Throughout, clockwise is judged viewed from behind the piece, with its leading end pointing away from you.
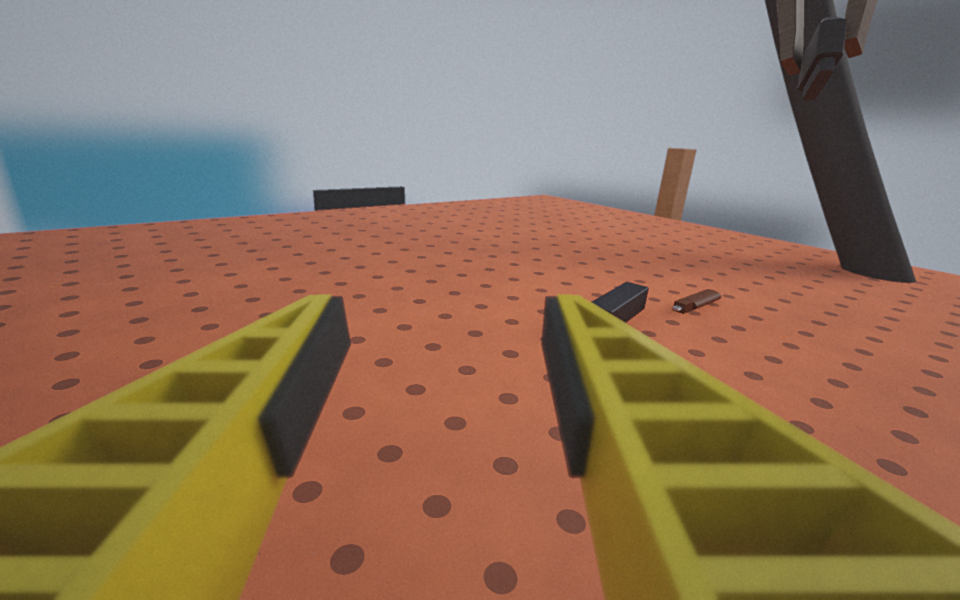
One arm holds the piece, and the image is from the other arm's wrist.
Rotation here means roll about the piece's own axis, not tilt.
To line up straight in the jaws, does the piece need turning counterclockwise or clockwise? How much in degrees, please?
Clockwise, 28°
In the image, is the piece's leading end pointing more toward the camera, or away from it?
Toward
